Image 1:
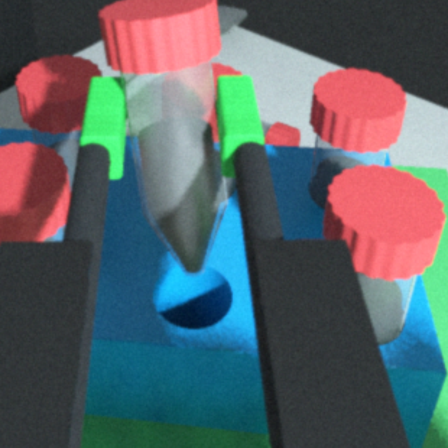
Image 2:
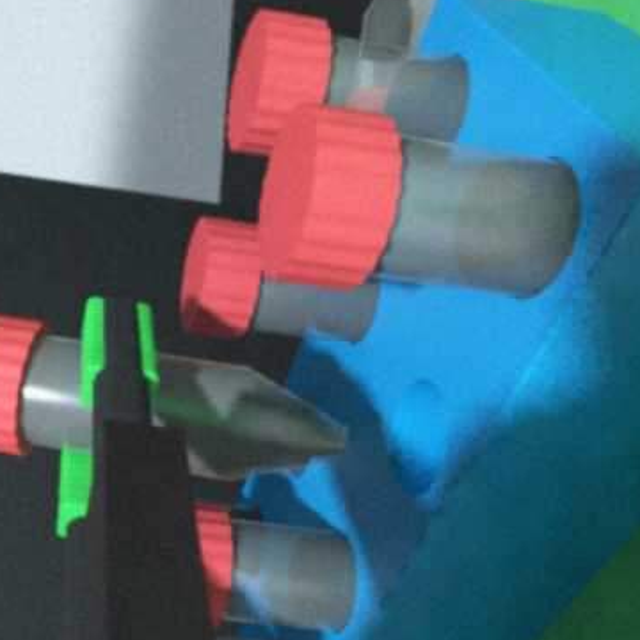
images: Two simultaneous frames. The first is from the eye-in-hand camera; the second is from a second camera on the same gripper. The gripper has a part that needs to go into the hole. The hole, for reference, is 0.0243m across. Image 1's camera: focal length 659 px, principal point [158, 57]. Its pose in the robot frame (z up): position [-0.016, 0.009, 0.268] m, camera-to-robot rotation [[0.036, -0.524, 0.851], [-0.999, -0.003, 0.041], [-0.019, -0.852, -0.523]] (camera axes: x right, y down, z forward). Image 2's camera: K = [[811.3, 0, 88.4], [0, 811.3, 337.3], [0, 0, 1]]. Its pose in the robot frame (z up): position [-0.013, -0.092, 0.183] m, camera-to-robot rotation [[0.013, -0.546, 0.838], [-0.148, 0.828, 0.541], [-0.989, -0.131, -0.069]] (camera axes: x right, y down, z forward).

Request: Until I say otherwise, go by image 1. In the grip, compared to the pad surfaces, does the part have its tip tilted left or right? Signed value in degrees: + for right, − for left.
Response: 7
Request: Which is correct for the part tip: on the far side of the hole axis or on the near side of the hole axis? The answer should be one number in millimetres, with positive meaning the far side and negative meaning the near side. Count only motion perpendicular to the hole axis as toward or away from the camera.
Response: -5
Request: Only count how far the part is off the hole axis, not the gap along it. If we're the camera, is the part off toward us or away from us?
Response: toward us
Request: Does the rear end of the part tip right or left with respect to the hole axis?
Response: Left
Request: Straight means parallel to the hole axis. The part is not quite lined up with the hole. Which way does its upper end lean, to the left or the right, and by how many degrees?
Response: To the left, 7°
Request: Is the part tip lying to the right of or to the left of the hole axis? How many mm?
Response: 0 mm
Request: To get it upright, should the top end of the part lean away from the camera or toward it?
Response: toward
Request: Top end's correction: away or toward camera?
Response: toward
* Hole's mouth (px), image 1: [192, 294]
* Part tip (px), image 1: [194, 270]
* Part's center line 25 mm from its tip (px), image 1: [183, 192]
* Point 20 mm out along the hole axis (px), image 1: [193, 248]
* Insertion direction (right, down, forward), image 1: [0.02, 0.85, 0.52]
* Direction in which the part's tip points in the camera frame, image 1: [0.13, 0.95, 0.30]
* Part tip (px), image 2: [345, 442]
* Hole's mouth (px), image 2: [416, 436]
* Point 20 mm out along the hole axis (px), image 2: [323, 424]
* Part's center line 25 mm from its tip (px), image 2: [220, 420]
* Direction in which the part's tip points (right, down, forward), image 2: [0.97, 0.15, -0.20]
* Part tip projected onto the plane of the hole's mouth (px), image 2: [425, 452]
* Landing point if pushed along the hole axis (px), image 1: [193, 308]
